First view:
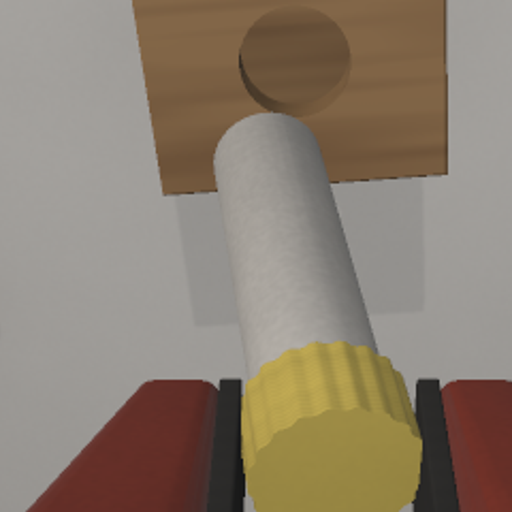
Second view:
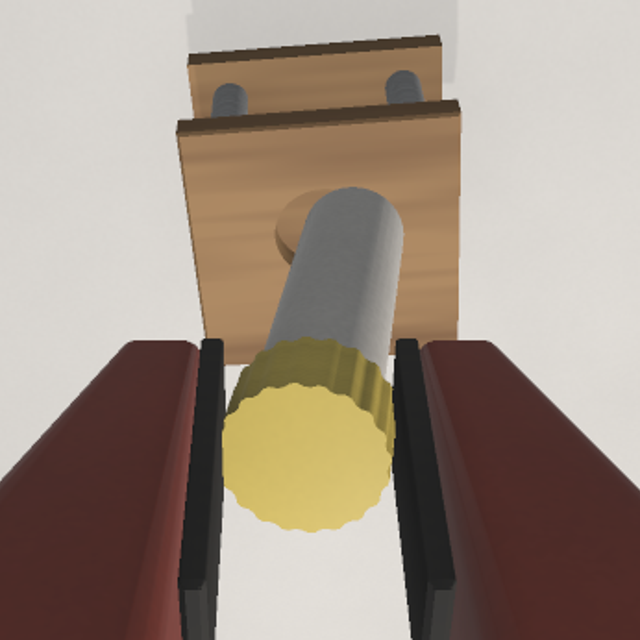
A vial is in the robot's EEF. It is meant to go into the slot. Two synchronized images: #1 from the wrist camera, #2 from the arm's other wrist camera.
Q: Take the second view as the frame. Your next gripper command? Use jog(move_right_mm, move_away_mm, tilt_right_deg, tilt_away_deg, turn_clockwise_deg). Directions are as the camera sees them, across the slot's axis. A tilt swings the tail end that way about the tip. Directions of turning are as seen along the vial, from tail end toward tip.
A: jog(-3.8, 6.3, 7, 7, 0)

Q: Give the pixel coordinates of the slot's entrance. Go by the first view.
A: (295, 63)

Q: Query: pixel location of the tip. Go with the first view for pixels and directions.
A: (266, 157)

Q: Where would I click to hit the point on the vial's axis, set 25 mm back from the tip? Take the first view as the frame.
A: (296, 289)

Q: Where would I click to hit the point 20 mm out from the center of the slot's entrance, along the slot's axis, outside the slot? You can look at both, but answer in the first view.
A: (294, 130)

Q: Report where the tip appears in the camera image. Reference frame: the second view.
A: (354, 231)

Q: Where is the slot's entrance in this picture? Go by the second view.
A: (324, 234)

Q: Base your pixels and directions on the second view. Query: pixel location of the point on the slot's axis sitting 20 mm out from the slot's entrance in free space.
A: (328, 317)

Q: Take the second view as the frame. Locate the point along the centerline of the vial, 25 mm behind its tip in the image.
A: (333, 324)

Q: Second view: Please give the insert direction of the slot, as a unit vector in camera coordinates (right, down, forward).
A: [0.00, -0.62, 0.78]

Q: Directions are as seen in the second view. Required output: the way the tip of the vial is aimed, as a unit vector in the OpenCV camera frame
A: [0.14, -0.52, 0.84]

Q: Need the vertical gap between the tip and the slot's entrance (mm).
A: 11.4

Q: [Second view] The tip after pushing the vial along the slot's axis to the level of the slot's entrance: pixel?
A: (350, 188)

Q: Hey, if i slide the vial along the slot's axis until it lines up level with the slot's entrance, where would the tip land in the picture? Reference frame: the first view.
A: (268, 118)

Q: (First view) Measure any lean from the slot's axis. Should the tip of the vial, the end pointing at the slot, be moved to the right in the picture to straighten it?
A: Yes

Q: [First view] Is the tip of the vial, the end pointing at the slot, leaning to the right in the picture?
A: No

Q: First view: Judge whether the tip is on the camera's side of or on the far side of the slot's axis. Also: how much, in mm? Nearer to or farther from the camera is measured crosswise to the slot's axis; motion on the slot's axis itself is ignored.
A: 6.7 mm to the far side

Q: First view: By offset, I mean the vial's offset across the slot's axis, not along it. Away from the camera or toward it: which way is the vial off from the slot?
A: away
